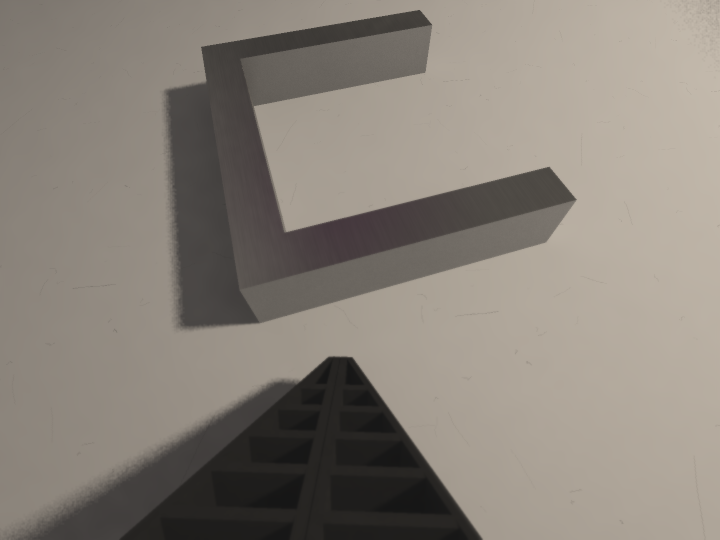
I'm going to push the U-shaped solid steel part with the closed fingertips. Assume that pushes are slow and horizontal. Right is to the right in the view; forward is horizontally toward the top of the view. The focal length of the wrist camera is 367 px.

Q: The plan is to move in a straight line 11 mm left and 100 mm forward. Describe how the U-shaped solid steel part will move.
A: It slides along with almost no turn.
